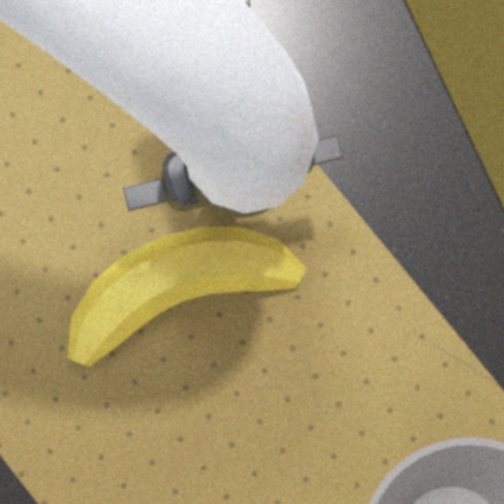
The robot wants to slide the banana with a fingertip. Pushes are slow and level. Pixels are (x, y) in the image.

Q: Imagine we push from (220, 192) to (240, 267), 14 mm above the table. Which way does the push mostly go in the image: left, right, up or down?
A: down

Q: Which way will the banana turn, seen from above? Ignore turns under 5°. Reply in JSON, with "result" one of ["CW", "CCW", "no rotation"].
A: {"result": "CW"}
